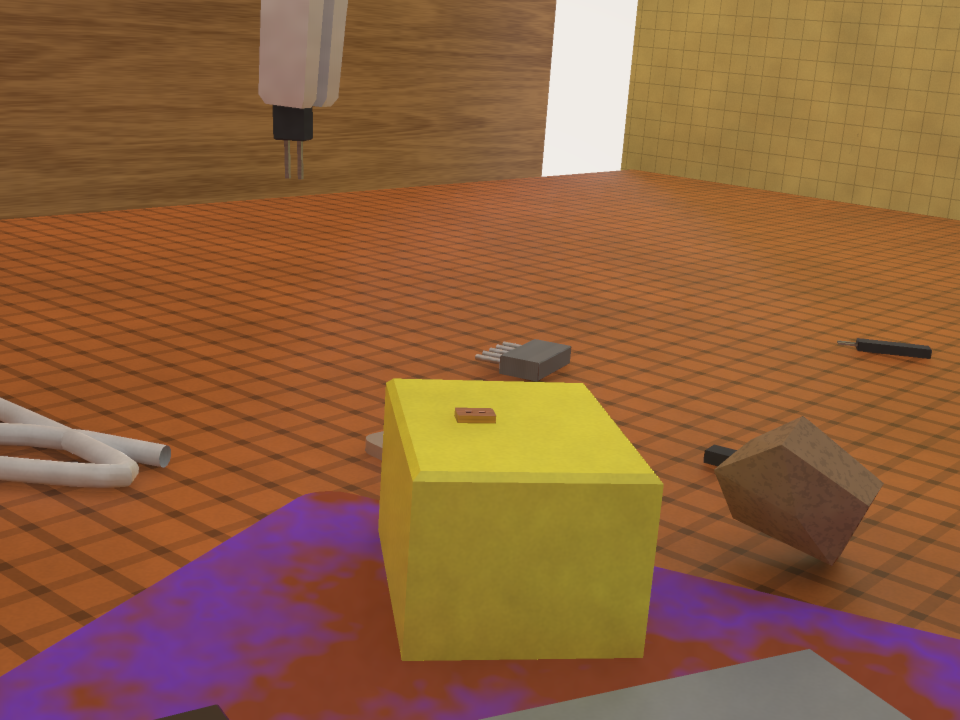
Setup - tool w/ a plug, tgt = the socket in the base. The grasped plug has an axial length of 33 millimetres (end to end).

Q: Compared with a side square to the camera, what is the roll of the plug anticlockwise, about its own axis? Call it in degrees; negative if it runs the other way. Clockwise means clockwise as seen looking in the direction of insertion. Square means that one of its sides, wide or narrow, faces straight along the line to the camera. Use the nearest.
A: -27

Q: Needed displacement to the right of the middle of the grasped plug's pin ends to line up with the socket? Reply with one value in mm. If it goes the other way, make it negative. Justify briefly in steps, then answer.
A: Leading end at [294, 178], socket at [475, 411]
Gap along the axis ≈ 41.5 mm
Pushed straight in, it lands at [287, 398]
Its miss has a component of 188.3 px to the left
Scale that way ≈ 5.31 px/mm
Offset = 188.3 / 5.31 = 35.5 mm
So: 35.5

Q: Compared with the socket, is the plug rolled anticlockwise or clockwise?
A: clockwise

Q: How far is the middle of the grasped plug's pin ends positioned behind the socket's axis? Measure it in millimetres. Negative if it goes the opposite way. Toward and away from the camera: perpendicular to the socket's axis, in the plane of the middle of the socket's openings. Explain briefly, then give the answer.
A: Leading end at [294, 178], socket at [475, 411]
Gap along the axis ≈ 41.5 mm
Pushed straight in, it lands at [287, 398]
Its miss has a component of 3.7 px away from the viewer
Scale that way ≈ 1.63 px/mm
Offset = 3.7 / 1.63 = 2.3 mm
So: 2.3

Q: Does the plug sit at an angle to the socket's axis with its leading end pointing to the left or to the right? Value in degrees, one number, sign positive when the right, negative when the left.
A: 3

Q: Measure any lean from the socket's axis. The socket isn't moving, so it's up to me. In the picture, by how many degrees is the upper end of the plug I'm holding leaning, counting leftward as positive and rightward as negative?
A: 3°

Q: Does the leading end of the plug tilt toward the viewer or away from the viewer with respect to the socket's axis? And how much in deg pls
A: 0°

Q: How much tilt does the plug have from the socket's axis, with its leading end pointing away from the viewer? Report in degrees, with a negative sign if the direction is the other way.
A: 0
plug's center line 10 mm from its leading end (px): [292, 122]
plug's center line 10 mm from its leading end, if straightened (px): [296, 122]
